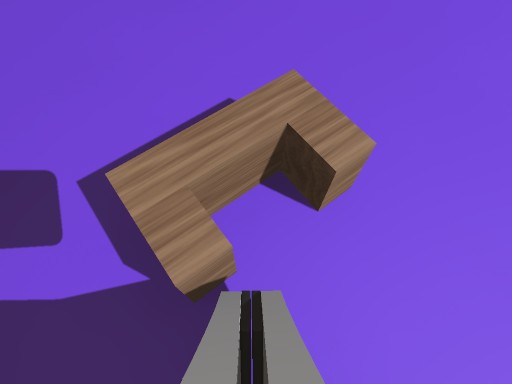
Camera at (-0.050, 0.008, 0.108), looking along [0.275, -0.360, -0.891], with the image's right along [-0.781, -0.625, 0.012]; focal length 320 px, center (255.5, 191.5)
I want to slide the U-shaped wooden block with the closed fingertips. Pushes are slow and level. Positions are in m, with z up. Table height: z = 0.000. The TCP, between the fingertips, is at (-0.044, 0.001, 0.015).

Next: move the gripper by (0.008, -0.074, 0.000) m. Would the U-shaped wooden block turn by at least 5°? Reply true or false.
true

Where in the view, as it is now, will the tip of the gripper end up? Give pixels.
(364, 131)

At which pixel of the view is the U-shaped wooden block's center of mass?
(239, 174)

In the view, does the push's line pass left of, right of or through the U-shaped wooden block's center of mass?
Right of it

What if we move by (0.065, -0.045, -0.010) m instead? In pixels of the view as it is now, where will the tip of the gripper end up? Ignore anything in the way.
(196, 120)

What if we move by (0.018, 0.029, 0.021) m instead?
(86, 369)

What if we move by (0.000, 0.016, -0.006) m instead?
(214, 368)
